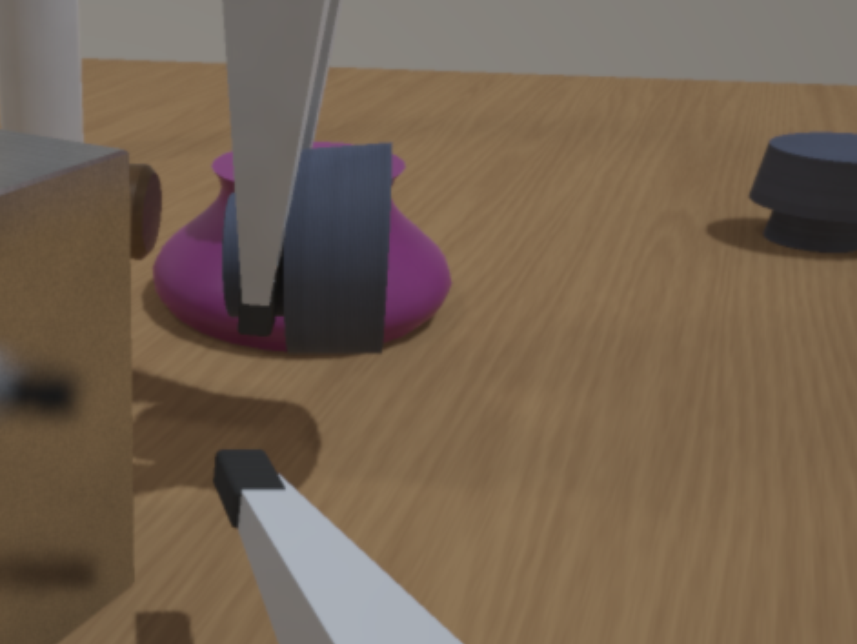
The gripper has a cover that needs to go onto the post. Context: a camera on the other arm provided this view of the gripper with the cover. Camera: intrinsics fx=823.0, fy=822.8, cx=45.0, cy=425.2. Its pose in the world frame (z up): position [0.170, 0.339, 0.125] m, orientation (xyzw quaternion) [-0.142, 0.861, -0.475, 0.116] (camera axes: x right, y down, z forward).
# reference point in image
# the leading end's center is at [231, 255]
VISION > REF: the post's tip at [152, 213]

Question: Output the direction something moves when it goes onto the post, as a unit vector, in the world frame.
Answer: [1.00, 0.00, 0.00]
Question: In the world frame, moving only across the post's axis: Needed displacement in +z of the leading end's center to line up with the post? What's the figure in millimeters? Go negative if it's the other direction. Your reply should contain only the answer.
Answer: 9
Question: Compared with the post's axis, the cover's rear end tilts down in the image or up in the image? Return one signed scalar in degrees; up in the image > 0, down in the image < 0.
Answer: 5
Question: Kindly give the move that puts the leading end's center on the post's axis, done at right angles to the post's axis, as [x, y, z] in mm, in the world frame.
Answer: [0.0, -0.9, 9.4]
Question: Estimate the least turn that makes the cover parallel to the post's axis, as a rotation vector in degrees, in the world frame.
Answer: [0, -5, -2]
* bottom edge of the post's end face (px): [149, 252]
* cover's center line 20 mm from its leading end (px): [317, 253]
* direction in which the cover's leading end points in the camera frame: [-0.94, -0.04, 0.35]
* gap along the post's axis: 20 mm
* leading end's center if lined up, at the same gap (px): [233, 217]
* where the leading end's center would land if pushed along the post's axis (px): [151, 250]
